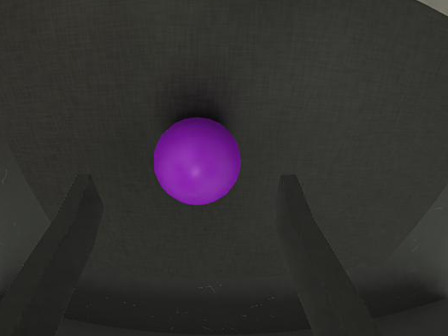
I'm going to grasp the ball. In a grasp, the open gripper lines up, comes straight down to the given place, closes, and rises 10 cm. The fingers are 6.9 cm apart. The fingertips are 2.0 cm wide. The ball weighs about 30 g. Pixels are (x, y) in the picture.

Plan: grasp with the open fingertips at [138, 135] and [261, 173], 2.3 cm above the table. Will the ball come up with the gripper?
Yes
